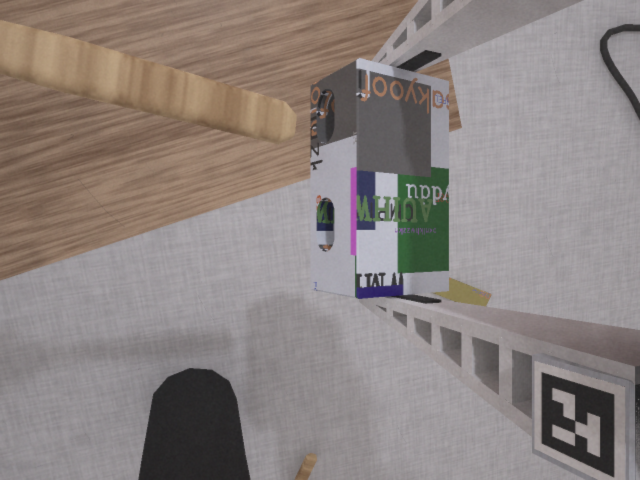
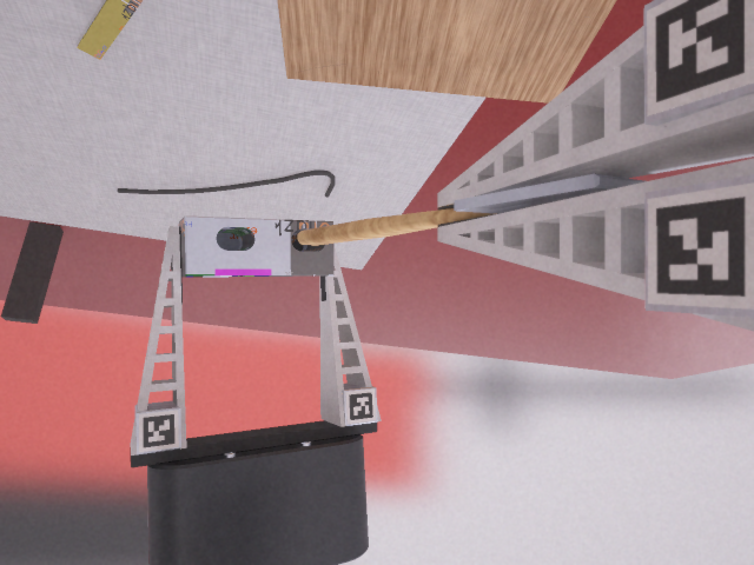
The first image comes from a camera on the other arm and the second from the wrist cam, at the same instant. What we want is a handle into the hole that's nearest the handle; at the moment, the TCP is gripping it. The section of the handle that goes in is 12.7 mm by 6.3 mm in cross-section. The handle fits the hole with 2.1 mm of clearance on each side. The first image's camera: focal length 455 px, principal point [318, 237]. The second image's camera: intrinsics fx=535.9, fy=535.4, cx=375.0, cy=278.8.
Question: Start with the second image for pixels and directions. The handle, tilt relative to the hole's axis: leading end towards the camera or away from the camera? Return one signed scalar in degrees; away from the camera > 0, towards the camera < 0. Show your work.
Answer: Leading end at [307, 238]
50 mm back along its center line: [363, 229]
If it were straight, that would be at [349, 229]
The difference has a component of 13.6 px away from the camera
At about 2.52 px/mm, that's 13.6 / 2.52 = 5.4 mm
Its back end leans asin(5.4 / 50) = 6° that way, so its leading end points towards the camera
Final answer: -6
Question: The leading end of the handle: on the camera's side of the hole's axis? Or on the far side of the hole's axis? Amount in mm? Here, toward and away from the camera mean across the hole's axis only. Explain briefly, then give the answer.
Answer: The second image: leading end at [307, 238], hole at [308, 240]
The first image: leading end at [292, 126], hole at [325, 116]
Let g be the gap along the axis, d the offset away from the second image's camera, and s the offset downward in the second image
s ≈ -1.0 mm
In the second image it looks -0.6 mm out along the axis: 0.32 g + 0.95 d + 0.01 s = -0.6
In the first image it looks 9.1 mm out along the axis: 0.85 g + 0.26 d - 0.45 s = 9.1
Solving: g = 11.6 mm, d = -4.5 mm
Final answer: 4.5 mm to the camera's side
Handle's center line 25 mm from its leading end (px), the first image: [211, 104]
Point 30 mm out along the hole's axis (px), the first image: [233, 100]
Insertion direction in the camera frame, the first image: [0.85, 0.00, 0.53]
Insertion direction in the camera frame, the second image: [-0.42, 0.00, 0.91]
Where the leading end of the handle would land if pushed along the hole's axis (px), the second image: [299, 240]
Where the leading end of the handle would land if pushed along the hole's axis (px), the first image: [325, 130]
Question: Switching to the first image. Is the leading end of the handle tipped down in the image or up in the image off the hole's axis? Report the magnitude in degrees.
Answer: 6° down
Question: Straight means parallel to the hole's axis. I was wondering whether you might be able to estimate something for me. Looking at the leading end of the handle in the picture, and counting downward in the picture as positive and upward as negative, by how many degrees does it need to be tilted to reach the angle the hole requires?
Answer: -6°
